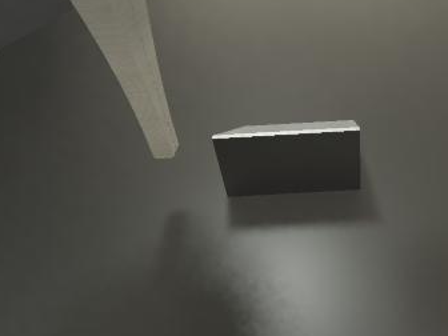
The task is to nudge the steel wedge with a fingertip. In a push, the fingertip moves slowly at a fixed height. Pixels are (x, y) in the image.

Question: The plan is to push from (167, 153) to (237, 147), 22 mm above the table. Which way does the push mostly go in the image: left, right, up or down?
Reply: right

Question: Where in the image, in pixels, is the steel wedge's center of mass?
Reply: (293, 147)

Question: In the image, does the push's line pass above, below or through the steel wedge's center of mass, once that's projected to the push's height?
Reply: Below it

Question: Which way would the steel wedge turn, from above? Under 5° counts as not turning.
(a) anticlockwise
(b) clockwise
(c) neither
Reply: a
